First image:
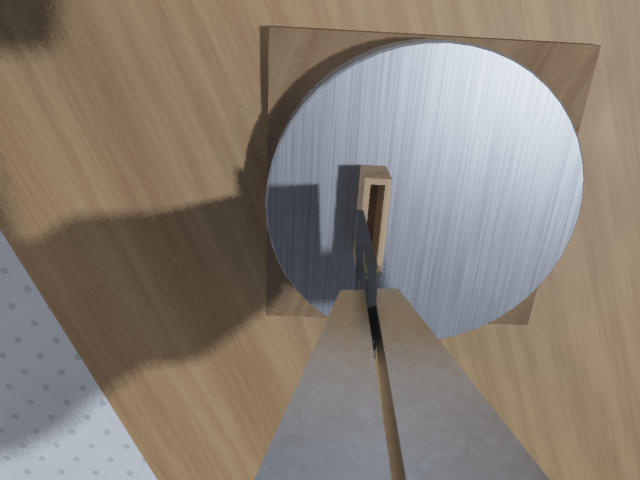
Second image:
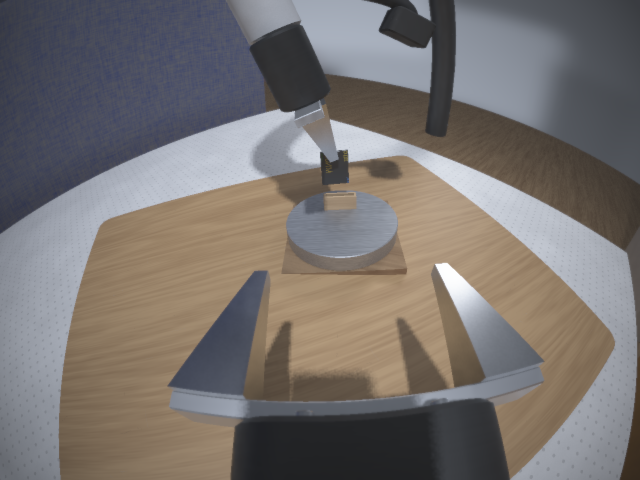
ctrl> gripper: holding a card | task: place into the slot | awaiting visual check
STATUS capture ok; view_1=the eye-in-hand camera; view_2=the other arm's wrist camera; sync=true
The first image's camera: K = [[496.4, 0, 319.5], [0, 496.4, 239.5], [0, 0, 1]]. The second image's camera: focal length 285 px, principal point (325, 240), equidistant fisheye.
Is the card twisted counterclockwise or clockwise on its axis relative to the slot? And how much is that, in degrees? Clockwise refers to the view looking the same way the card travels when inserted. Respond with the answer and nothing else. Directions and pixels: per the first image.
5 degrees counterclockwise
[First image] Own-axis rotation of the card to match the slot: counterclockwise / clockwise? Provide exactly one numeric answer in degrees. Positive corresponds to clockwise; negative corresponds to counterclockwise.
5
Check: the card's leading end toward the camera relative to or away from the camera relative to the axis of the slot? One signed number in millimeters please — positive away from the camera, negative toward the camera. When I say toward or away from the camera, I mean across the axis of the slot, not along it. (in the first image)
1.6
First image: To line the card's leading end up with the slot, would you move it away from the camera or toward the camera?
toward
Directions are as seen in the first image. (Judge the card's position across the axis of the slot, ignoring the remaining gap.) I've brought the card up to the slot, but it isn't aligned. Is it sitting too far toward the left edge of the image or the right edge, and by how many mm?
The left edge, 5.4 mm
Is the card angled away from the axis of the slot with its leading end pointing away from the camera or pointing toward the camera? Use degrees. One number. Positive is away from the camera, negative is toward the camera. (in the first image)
0
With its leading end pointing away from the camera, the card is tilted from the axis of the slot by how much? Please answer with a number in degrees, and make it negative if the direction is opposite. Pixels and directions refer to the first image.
0
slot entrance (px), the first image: (373, 228)
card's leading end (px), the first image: (359, 250)
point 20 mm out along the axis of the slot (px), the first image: (382, 258)
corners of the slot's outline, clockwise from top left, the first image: (370, 184), (385, 185), (376, 268), (362, 268)
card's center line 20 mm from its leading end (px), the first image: (366, 286)
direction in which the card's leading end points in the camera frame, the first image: [-0.01, -0.41, 0.91]
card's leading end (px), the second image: (335, 183)
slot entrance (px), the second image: (339, 194)
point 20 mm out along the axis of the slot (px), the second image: (338, 175)
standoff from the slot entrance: 9.1 mm
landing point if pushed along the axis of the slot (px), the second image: (336, 192)
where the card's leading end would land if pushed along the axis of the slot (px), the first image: (356, 237)
